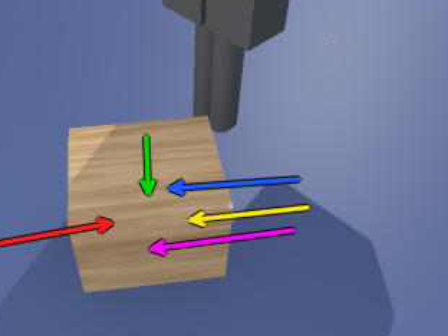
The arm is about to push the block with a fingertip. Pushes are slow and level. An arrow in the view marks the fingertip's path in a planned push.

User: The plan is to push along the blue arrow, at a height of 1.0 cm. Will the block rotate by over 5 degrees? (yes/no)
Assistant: yes
